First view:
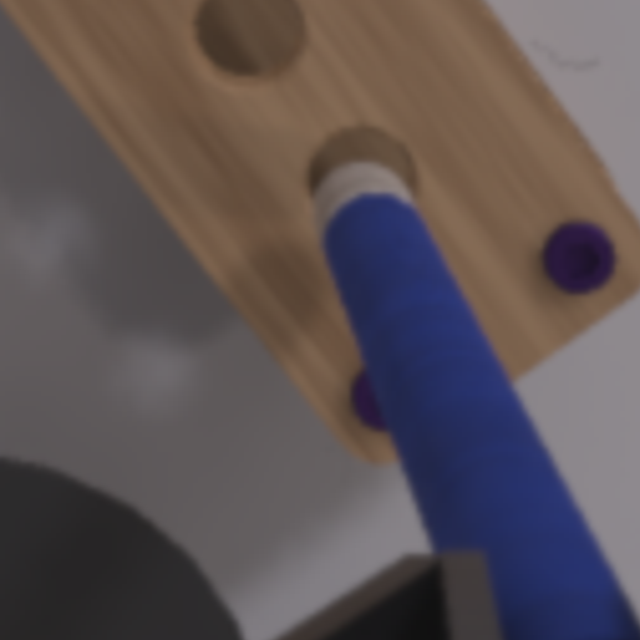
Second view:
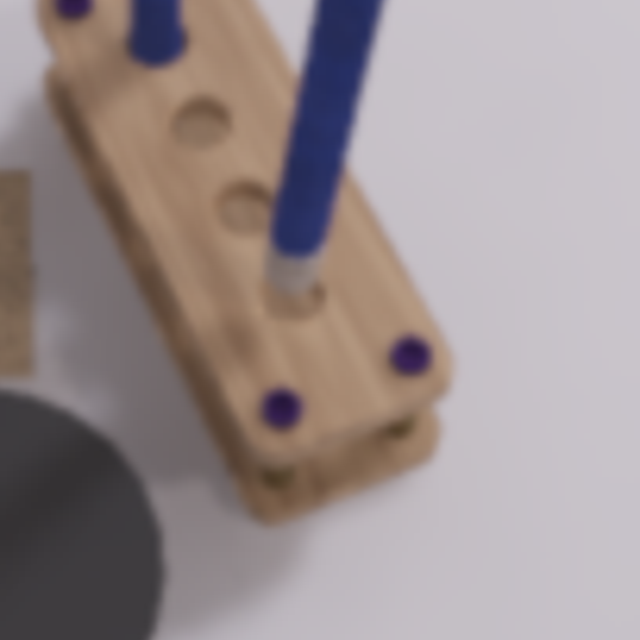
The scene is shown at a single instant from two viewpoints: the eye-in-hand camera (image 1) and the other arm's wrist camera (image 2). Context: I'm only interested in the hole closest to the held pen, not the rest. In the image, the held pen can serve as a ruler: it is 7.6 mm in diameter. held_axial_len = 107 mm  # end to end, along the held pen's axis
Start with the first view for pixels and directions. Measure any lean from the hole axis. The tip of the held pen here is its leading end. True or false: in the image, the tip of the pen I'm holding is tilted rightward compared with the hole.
False
